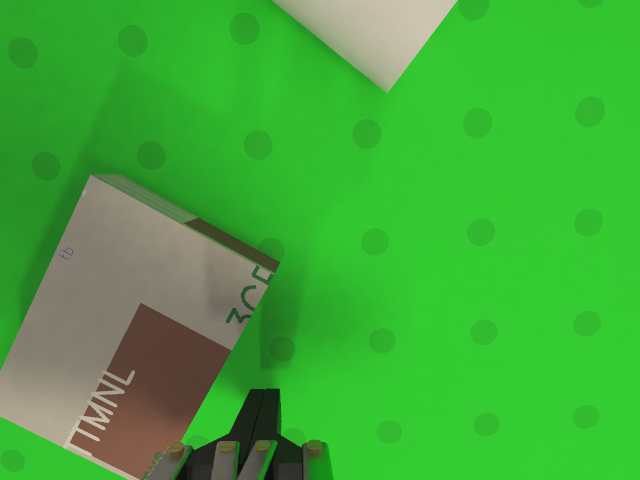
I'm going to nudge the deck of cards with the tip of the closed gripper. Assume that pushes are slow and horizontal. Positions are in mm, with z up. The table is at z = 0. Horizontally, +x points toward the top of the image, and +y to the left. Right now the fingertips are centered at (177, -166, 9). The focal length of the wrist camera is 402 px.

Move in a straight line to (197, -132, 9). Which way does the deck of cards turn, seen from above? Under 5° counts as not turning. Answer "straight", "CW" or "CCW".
straight

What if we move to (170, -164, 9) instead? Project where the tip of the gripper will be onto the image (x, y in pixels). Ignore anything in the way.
(262, 423)
